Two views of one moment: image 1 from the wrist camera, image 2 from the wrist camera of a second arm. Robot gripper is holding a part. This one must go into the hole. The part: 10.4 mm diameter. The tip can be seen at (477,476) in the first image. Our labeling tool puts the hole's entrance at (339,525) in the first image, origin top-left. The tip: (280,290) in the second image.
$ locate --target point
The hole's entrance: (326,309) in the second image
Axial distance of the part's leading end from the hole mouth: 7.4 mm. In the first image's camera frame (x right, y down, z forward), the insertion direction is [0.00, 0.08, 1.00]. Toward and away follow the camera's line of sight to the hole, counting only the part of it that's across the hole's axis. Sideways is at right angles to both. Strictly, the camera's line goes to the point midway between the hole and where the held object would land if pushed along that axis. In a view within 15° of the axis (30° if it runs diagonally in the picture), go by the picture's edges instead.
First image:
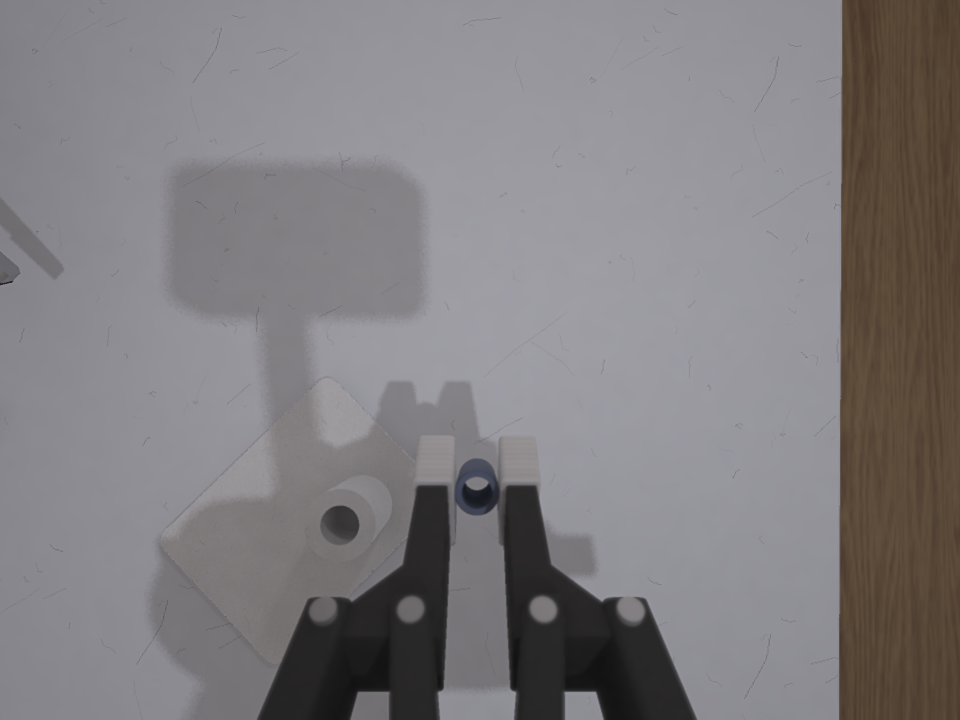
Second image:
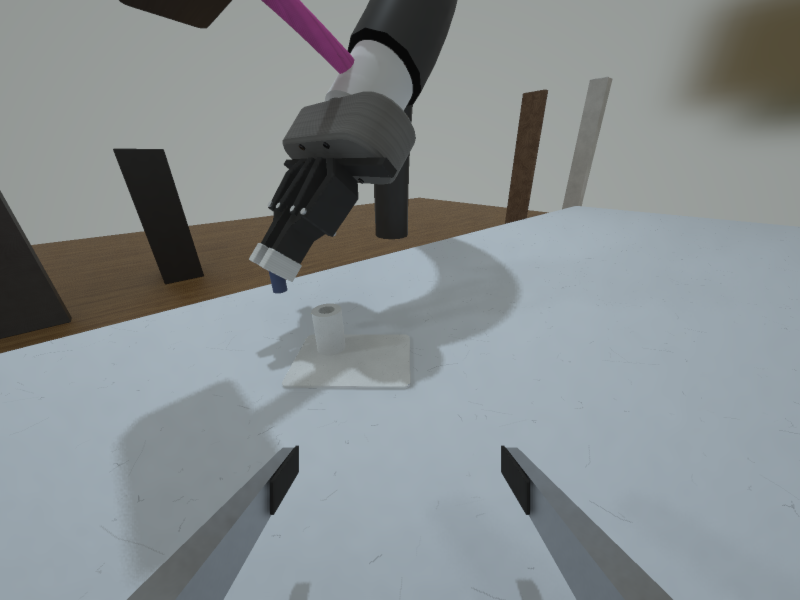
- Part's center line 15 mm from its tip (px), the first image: (477,484)
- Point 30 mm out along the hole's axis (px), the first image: (308,552)
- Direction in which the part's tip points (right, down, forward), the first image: [0.00, 0.08, 1.00]
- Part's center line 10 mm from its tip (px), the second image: (277,278)
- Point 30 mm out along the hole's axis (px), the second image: (321,270)
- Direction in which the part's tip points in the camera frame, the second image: [0.01, 0.90, 0.43]
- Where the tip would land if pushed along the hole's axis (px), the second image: (282,299)
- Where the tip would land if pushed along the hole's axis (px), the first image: (477,473)

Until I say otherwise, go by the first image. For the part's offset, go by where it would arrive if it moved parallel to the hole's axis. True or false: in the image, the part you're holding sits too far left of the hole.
False

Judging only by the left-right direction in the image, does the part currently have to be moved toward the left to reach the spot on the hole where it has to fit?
Yes

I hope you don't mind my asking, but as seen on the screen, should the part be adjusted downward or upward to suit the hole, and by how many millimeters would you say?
Downward, 15 mm

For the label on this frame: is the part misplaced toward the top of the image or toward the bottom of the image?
Top
